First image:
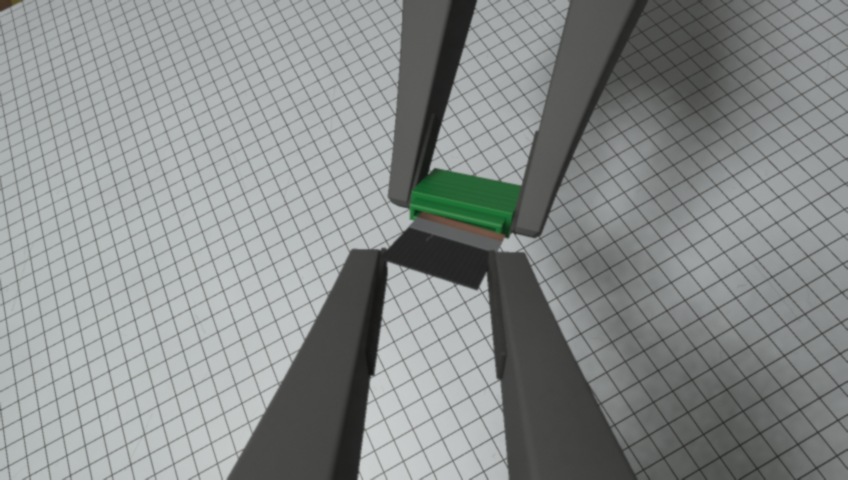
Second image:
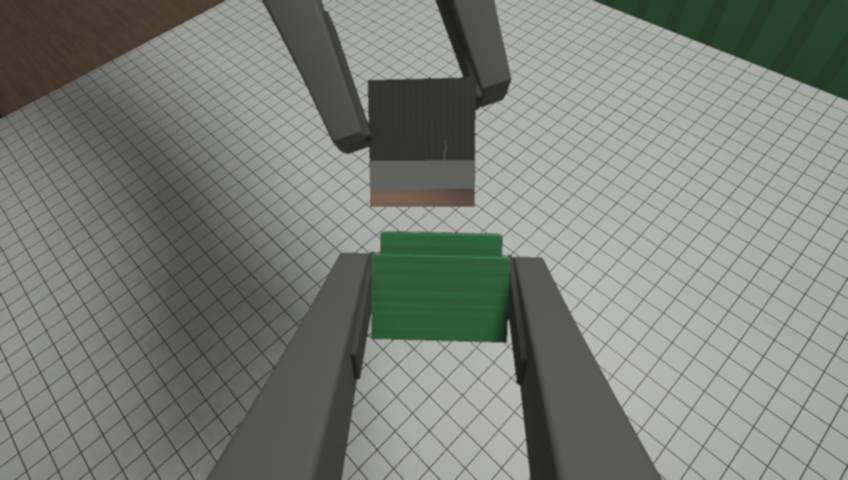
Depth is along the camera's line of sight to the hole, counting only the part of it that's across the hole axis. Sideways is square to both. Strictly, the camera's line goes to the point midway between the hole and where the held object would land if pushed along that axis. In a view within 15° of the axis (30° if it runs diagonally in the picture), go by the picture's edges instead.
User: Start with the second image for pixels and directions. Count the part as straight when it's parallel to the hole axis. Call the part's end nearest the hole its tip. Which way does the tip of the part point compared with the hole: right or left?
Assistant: Right

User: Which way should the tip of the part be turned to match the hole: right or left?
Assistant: Left

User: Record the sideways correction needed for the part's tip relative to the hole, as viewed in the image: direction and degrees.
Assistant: Left, 2°

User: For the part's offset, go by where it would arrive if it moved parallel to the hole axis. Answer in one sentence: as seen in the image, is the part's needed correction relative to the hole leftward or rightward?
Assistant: Its needed correction is rightward.

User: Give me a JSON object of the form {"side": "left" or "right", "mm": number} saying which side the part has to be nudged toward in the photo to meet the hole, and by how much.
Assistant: {"side": "right", "mm": 4.4}

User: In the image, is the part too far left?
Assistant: Yes

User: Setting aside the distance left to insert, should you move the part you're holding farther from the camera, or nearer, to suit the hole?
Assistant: Farther

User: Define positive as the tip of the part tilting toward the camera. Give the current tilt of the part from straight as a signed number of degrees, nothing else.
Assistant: -5
